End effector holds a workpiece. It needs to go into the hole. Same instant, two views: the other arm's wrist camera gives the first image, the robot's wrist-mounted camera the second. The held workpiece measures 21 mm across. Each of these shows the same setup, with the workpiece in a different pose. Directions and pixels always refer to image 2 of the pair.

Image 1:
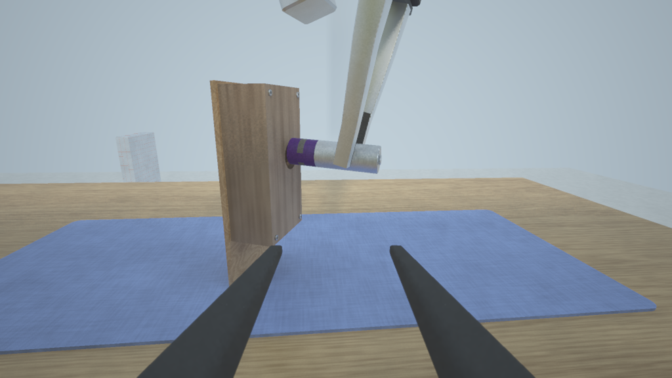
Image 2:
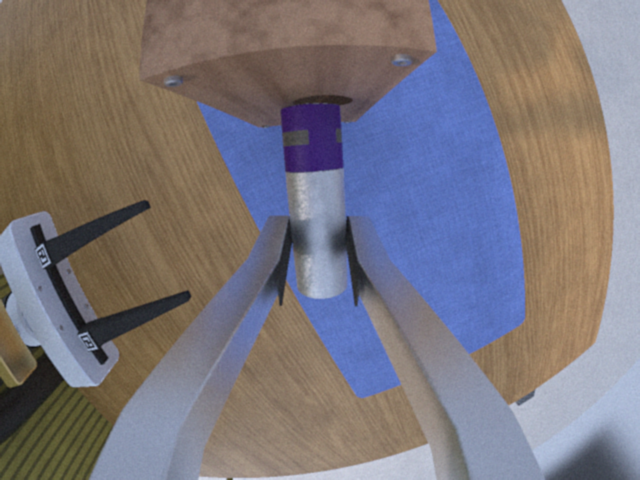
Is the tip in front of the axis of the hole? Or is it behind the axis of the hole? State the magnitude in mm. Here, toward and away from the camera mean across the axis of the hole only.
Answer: 5 mm in front
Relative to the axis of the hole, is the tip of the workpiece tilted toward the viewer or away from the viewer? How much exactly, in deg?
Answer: 2.7 degrees toward
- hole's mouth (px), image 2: (322, 101)
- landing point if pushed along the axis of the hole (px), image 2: (309, 99)
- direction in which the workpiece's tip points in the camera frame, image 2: [-0.06, -0.93, -0.35]
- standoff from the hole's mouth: 3 mm

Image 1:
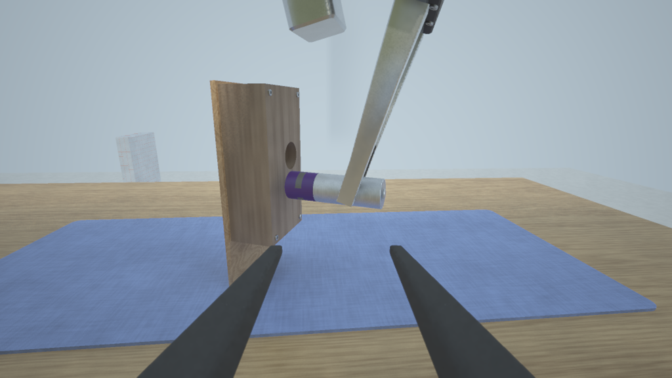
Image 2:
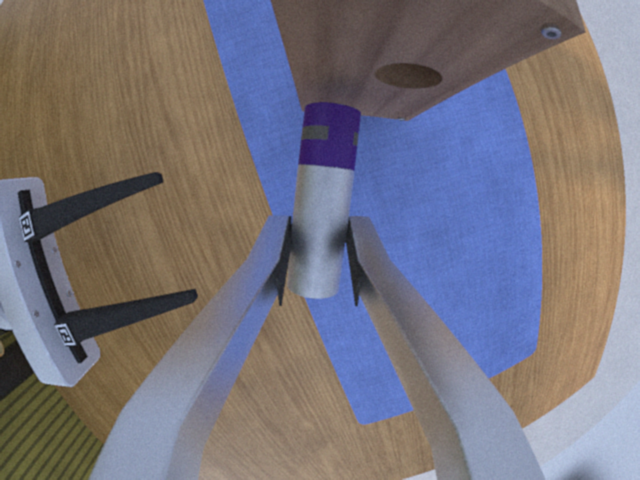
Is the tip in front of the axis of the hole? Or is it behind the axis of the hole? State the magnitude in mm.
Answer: 14 mm behind
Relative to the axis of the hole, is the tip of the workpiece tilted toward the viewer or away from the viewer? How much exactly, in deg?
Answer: 0.6 degrees away
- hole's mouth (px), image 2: (408, 77)
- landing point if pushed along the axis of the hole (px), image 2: (334, 85)
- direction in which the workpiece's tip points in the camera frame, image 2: [0.11, -0.97, -0.23]
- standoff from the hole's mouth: 10 mm
